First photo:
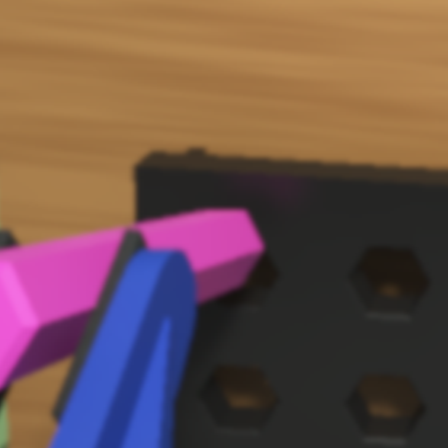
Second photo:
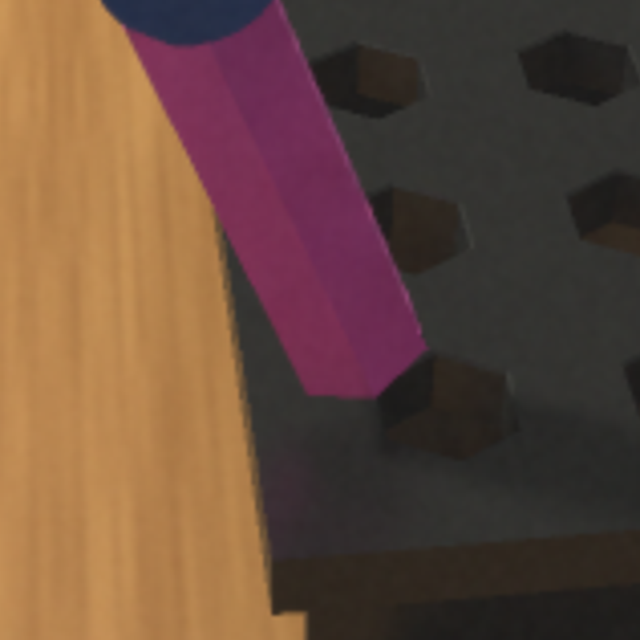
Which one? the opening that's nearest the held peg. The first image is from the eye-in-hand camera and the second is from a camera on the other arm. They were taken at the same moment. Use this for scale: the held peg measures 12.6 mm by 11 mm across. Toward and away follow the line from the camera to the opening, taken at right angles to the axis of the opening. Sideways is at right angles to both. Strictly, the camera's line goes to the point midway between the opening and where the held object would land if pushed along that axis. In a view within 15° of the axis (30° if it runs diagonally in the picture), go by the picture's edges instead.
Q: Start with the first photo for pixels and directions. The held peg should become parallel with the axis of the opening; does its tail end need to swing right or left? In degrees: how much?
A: right, 11°
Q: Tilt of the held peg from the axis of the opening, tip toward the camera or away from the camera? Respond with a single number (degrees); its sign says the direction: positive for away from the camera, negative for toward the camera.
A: 17
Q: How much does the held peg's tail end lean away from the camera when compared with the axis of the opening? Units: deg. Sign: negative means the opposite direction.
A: -17
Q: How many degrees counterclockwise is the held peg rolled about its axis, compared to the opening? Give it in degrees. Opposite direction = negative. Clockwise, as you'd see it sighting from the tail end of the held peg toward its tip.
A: 3
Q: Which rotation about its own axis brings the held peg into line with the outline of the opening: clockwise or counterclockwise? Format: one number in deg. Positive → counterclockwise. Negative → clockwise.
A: -3
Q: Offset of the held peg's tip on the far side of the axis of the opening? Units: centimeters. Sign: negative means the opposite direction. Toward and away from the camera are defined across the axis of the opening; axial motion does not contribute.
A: -0.66
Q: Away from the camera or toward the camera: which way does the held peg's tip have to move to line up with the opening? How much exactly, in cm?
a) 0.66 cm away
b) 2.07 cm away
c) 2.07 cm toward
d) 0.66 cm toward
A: a
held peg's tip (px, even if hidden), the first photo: (224, 247)
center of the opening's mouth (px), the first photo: (237, 273)
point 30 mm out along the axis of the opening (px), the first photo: (161, 379)
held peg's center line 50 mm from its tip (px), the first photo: (67, 295)
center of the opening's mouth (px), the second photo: (447, 403)
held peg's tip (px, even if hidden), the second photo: (363, 354)
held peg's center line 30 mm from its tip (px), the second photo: (242, 95)
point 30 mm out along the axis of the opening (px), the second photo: (469, 130)
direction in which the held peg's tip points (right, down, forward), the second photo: [0.32, 0.66, 0.68]
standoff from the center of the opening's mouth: 0.64 cm
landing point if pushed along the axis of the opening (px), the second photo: (361, 408)
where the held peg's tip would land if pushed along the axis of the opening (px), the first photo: (238, 229)
